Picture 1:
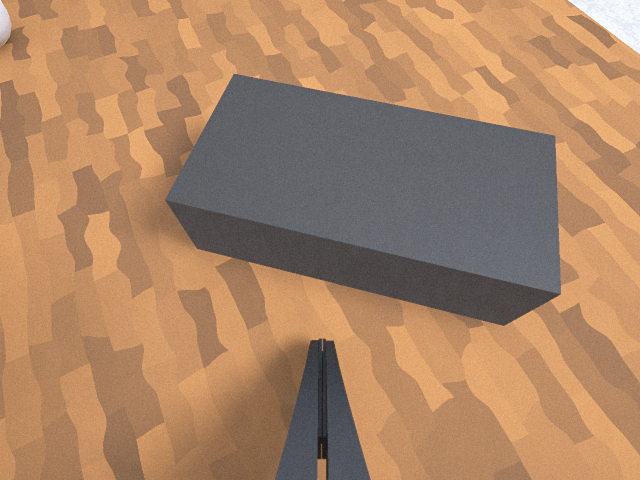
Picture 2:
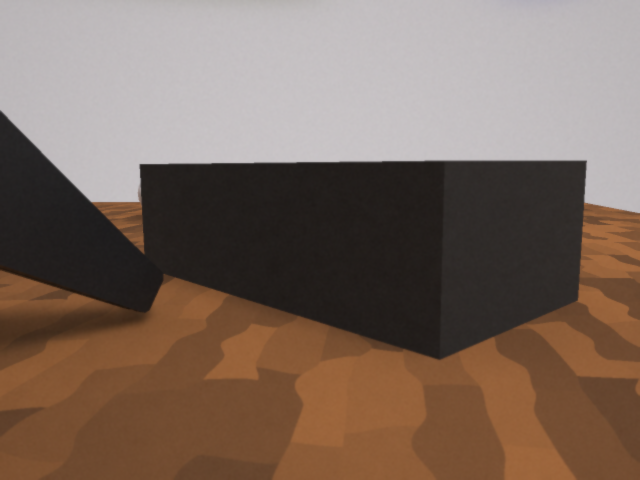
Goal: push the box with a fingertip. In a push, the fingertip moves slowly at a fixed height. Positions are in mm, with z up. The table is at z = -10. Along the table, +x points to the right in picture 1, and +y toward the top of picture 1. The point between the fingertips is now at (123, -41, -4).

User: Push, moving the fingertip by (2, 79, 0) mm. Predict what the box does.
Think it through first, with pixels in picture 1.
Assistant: The push goes from (321, 348) to (325, 158).
In picture 1, it goes mostly up.
The center of mass is at (364, 195). Projected to the push's height, it's at (361, 212).
The push's line passes left of the center of mass.
Pushing up, left of the center of mass, turns it clockwise.
Answer: It slides, and turns clockwise by about 40° (seen from above).

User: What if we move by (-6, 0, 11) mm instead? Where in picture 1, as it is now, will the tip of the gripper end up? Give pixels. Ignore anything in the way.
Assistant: (303, 341)

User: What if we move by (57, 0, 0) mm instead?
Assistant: (493, 348)

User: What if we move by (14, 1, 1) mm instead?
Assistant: (364, 345)
